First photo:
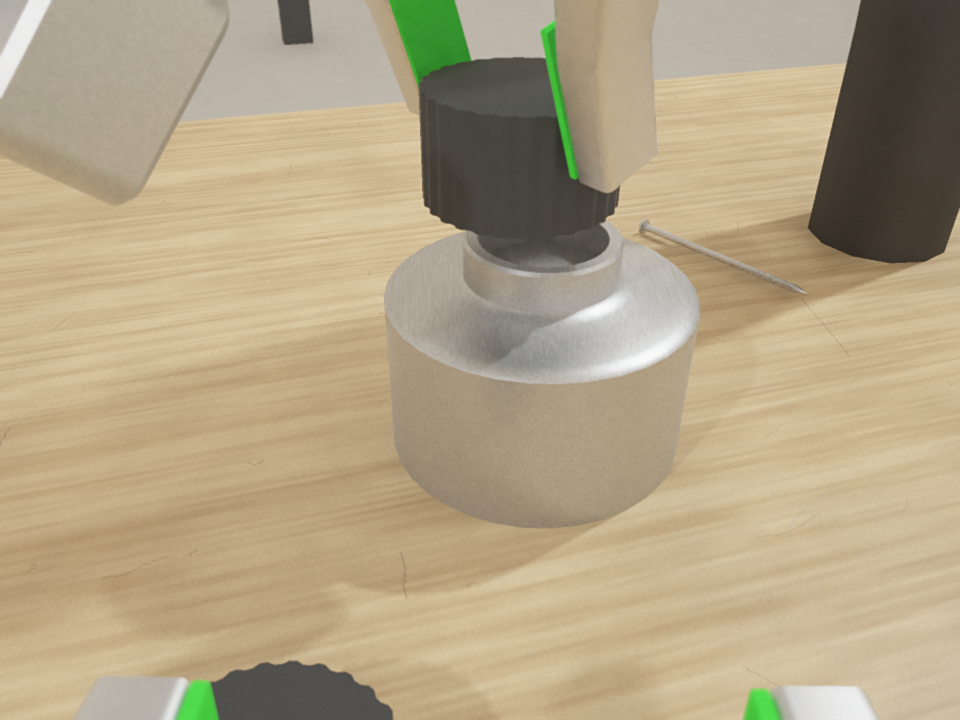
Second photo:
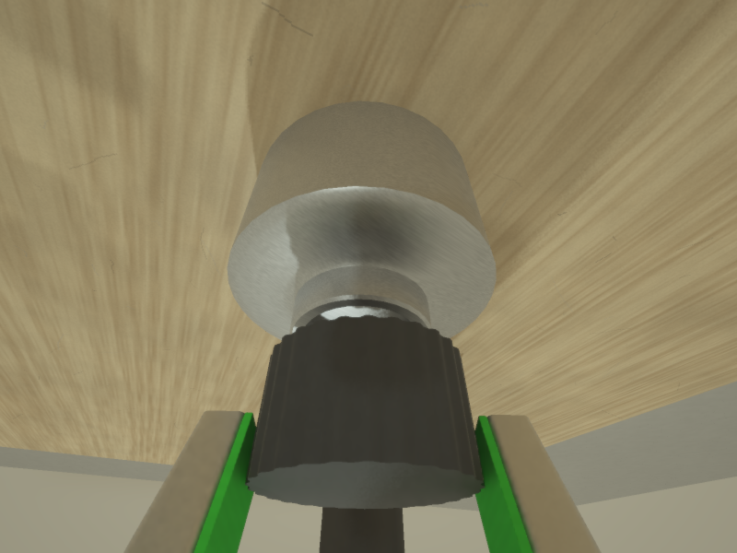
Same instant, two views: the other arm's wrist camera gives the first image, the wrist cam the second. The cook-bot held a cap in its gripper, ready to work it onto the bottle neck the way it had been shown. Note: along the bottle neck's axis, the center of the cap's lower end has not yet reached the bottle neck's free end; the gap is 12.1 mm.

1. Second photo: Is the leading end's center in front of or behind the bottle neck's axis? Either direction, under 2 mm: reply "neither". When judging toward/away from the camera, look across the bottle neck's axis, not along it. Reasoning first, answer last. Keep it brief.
The second photo: leading end at [365, 368], bottle neck at [360, 340]
The first photo: leading end at [520, 196], bottle neck at [543, 235]
Let g be the gap along the axis, d the offset away from the second photo's camera, and s the offset to the right in the second photo
s ≈ 1.4 mm
In the second photo it looks 6.8 mm out along the axis: 0.86 g + 0.51 d = 6.8
In the first photo it looks -6.0 mm across the axis (right is positive): 0.71 d - 0.71 s = -6.0
Solving: g = 12.1 mm, d = -7.1 mm
Final answer: in front

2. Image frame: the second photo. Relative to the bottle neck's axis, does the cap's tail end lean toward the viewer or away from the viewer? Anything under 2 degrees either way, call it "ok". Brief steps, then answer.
Leading end at [365, 368]
20 mm back along its center line: [365, 454]
If it were straight, that would be at [364, 454]
The difference has a component of 0.2 px away from the viewer
At about 1.3 px/mm, that's 0.2 / 1.3 = 0.2 mm
Its tail end leans asin(0.2 / 20) = 1° that way, so its leading end points toward the viewer
Final answer: ok

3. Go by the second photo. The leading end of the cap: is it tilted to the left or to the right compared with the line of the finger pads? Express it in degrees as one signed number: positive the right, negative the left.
0

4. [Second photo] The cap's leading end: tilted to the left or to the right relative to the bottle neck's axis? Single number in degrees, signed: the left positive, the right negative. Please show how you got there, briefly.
Leading end at [365, 368]
20 mm back along its center line: [365, 454]
If it were straight, that would be at [364, 454]
The difference has a component of 0.4 px to the right
At about 4.67 px/mm, that's 0.4 / 4.67 = 0.1 mm
Its tail end leans asin(0.1 / 20) = 0° that way
Final answer: 0
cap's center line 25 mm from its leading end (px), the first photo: [523, 91]
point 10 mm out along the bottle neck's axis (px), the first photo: [545, 198]
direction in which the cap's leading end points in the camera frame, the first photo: [0.00, 0.83, 0.56]
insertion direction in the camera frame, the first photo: [0.00, 0.82, 0.57]
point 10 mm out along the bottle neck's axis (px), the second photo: [360, 372]
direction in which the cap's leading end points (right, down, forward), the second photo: [0.01, -0.76, 0.65]
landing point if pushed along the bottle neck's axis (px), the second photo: [366, 327]
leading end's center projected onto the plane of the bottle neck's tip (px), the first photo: [518, 241]

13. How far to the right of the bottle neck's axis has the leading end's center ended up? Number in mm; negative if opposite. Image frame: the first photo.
-6.1

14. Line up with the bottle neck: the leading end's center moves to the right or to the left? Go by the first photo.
right
